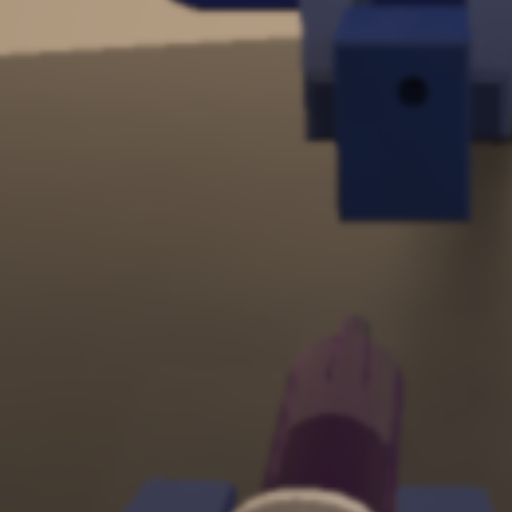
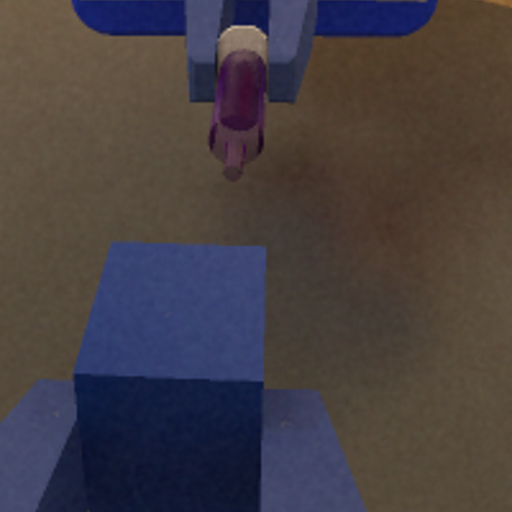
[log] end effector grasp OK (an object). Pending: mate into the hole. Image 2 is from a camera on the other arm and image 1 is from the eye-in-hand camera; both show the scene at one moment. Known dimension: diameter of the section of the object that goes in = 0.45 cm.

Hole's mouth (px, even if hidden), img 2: [177, 291]

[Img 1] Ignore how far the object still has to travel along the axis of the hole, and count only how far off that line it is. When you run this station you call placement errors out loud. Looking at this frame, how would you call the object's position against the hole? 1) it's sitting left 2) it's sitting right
1

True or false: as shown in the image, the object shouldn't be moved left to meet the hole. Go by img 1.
True
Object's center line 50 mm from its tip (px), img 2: [241, 87]
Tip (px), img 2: [233, 173]
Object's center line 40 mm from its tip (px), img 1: [329, 491]
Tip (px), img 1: [355, 328]
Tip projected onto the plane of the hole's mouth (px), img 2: [214, 366]
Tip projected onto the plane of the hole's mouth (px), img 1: [380, 172]
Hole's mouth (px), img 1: [412, 91]
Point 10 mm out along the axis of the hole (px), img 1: [411, 106]
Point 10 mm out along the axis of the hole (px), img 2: [183, 255]

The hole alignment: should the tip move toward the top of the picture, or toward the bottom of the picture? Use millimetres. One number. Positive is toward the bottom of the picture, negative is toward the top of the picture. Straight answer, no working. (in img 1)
-12.9

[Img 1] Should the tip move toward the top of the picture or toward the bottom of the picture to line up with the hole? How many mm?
Up, 12.9 mm
